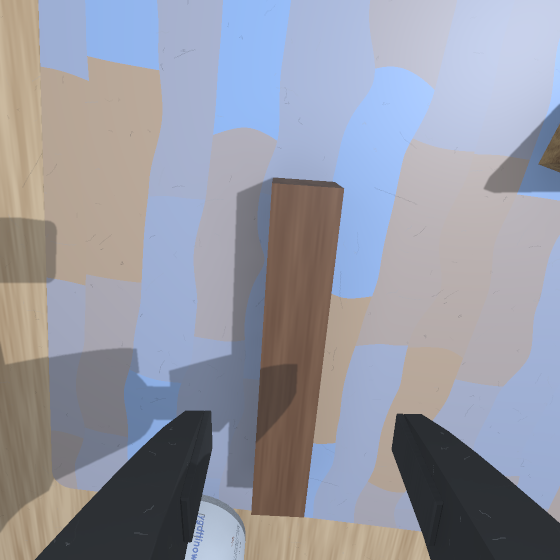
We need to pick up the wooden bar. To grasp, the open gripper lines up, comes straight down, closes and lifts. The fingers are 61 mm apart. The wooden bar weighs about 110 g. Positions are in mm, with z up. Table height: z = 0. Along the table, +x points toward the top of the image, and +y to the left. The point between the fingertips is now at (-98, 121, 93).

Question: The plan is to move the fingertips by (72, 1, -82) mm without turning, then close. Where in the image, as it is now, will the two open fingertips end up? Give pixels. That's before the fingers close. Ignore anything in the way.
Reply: (229, 184) and (358, 187)

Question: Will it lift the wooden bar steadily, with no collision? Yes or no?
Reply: Yes

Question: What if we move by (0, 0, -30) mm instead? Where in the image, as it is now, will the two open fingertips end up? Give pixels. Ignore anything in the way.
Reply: (223, 378) and (373, 380)

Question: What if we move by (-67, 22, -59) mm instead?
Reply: (196, 455) and (310, 457)

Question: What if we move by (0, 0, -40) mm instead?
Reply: (227, 364) and (368, 367)
